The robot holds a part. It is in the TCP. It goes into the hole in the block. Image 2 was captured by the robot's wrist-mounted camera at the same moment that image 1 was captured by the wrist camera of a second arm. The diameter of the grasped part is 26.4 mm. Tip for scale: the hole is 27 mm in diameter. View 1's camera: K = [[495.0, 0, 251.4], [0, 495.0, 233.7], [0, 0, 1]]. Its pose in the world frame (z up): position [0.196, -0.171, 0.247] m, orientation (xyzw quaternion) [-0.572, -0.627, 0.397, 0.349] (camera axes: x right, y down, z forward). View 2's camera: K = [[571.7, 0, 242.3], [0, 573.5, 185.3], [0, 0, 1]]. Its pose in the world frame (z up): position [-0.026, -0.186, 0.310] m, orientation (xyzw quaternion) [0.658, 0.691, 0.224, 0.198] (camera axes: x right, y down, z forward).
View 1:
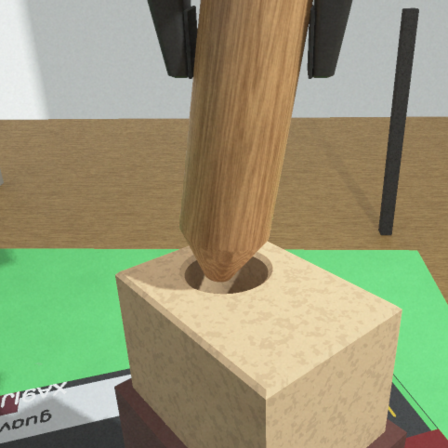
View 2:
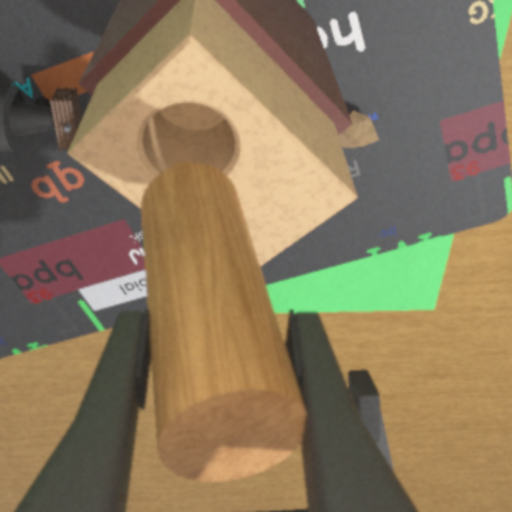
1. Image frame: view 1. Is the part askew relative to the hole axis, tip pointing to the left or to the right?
left
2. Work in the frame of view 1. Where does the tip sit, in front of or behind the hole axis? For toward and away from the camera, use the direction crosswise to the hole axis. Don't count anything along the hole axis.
in front
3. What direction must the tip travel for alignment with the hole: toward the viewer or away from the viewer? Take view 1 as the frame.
away
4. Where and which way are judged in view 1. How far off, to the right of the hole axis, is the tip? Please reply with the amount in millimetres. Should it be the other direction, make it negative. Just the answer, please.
-2.6
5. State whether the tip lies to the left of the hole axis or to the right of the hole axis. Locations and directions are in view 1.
left
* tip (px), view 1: [218, 274]
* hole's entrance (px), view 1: [226, 268]
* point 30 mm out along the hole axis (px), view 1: [222, 180]
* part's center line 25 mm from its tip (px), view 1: [228, 199]
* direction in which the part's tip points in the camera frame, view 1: [-0.15, 0.89, 0.44]
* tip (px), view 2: [184, 173]
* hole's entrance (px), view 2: [188, 146]
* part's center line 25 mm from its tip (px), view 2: [194, 225]
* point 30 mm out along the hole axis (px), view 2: [182, 209]
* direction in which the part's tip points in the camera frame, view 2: [-0.19, -0.56, 0.81]
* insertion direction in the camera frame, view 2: [-0.02, -0.57, 0.82]
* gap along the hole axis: 2.2 mm
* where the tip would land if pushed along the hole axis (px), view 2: [184, 169]
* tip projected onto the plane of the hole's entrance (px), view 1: [218, 281]
